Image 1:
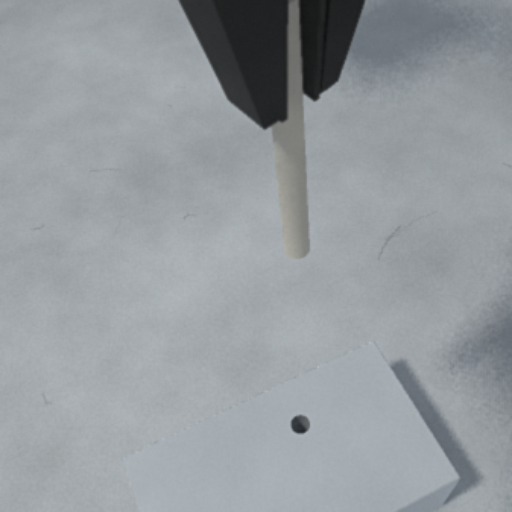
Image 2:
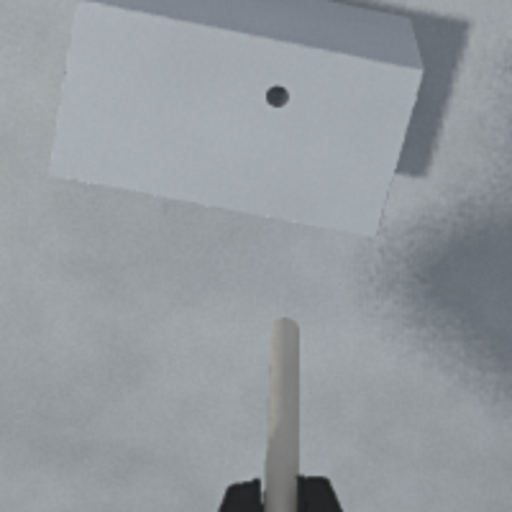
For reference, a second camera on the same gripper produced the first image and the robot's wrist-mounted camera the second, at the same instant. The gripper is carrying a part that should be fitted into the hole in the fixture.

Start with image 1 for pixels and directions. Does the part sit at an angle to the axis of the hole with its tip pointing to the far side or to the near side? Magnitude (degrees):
0 degrees
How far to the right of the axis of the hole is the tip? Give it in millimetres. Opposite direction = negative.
2.3
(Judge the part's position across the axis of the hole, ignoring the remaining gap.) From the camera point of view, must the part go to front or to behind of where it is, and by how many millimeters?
To front, 1.3 mm
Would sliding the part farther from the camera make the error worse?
Yes
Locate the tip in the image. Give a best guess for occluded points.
(297, 249)
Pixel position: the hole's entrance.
(300, 424)
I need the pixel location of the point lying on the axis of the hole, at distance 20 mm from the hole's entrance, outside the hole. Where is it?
(297, 394)
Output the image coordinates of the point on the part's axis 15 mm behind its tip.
(292, 186)
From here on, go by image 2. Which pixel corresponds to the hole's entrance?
(277, 96)
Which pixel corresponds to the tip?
(285, 327)
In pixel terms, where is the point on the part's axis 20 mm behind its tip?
(282, 429)
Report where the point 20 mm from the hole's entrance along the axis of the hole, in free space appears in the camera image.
(275, 141)
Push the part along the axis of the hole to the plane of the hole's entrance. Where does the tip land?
(289, 97)
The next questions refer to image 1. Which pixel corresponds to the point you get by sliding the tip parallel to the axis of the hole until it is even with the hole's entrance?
(308, 418)
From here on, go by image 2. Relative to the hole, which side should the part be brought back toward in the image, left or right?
Left
